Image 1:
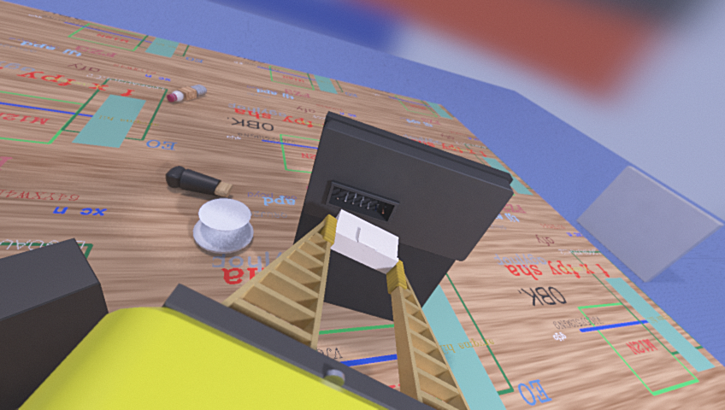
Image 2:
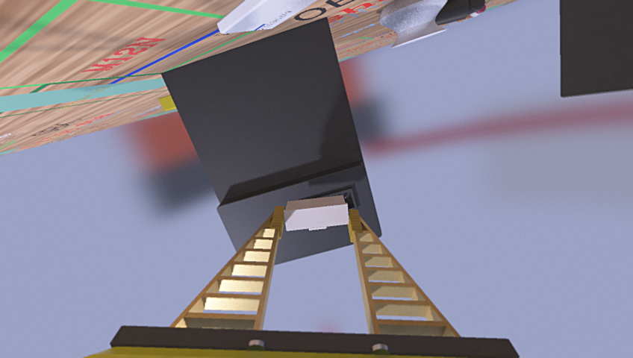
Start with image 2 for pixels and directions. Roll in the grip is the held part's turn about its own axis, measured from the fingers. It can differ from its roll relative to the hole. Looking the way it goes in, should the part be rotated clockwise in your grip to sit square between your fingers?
Yes

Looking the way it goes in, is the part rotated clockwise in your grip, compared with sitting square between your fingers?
No

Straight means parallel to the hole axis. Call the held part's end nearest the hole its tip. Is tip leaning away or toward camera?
away

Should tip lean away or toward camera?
toward

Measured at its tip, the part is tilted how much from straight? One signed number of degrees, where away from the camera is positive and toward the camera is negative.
+4°

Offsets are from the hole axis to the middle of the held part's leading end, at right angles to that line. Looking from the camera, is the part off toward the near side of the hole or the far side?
Near side

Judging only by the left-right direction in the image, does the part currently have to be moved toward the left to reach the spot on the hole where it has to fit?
No

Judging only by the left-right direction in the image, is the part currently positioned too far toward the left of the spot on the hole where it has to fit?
Yes

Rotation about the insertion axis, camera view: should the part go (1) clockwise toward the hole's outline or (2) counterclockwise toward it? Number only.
2

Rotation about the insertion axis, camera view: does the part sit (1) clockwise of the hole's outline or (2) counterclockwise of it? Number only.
1
